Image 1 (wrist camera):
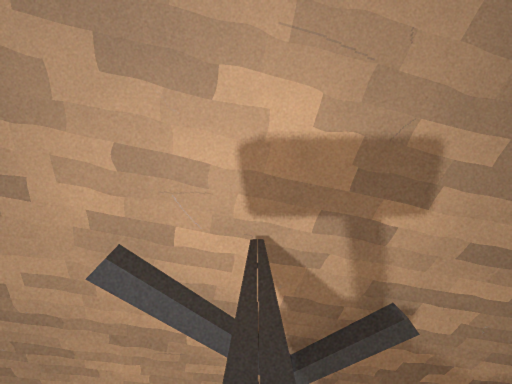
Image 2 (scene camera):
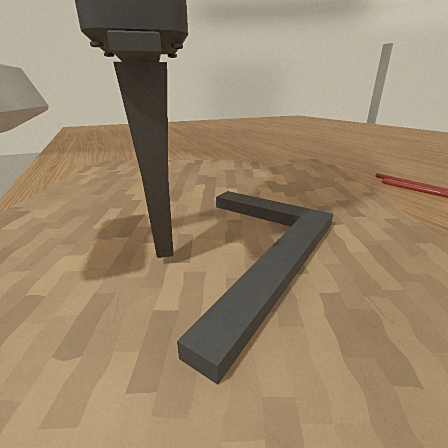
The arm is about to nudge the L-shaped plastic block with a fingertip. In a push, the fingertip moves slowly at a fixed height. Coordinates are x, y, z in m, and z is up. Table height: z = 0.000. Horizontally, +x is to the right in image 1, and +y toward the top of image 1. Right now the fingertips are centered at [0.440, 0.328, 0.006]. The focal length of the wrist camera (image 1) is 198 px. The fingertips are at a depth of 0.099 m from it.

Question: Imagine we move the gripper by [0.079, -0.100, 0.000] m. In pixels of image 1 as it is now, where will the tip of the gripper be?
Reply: [368, 357]

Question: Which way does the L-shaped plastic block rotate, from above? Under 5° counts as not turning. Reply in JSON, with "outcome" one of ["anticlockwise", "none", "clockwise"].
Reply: {"outcome": "clockwise"}
